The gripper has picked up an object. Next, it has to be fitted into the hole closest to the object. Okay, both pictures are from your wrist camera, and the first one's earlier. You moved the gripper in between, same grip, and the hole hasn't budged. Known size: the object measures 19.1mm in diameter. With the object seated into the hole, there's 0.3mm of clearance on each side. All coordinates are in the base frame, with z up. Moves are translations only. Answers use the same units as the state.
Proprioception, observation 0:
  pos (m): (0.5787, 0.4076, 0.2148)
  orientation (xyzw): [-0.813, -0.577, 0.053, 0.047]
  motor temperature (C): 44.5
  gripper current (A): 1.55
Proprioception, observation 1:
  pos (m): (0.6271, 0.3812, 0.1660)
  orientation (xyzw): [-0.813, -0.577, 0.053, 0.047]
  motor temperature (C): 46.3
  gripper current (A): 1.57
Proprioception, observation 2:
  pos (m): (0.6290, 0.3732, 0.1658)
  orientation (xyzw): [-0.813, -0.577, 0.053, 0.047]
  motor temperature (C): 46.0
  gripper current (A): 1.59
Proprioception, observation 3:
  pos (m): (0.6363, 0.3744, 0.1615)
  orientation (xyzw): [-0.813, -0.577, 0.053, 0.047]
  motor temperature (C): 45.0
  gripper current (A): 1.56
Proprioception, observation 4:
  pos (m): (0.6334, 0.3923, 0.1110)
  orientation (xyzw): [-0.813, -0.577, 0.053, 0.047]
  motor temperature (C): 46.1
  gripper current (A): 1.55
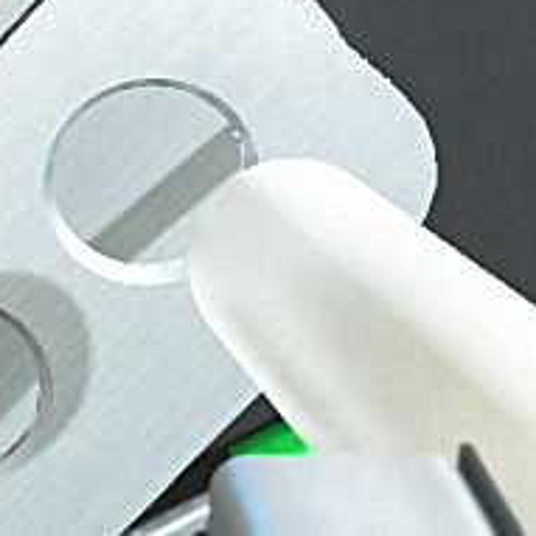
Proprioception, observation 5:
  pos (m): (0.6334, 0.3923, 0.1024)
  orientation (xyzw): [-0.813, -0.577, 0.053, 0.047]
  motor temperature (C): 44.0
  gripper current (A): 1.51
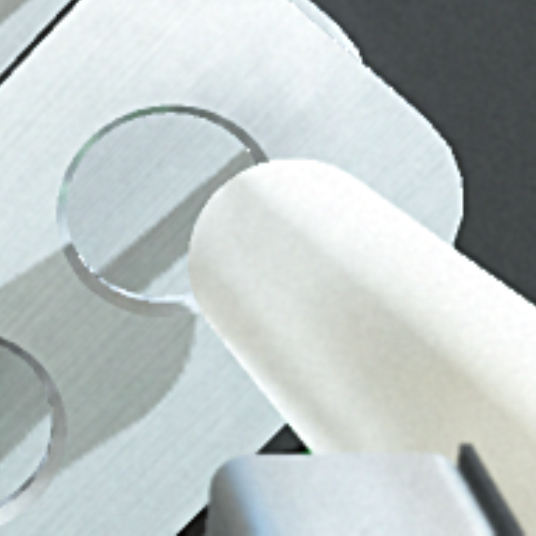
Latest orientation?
[-0.813, -0.577, 0.053, 0.047]
